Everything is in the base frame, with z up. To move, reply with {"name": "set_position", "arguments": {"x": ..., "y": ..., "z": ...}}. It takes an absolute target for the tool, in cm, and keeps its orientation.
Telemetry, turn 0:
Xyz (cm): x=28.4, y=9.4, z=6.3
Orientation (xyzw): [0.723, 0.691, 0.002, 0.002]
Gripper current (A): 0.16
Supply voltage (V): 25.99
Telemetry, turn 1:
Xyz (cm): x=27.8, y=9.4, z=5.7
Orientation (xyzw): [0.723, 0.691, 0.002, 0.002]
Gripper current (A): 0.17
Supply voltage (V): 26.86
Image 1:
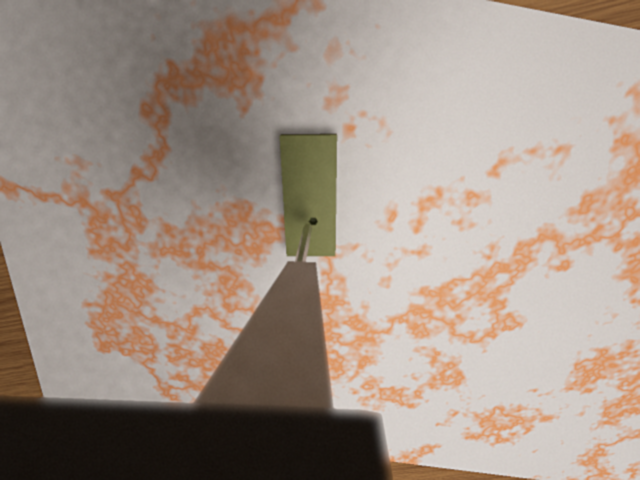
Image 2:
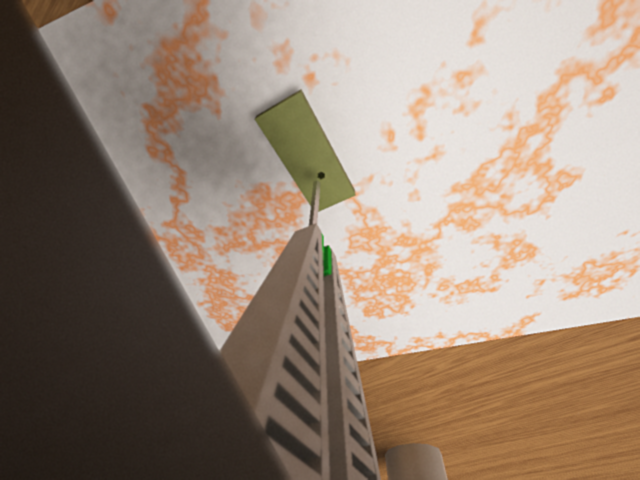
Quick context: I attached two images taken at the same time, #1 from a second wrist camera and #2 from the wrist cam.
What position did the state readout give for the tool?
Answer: x=27.8, y=9.4, z=5.7
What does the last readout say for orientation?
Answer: [0.723, 0.691, 0.002, 0.002]
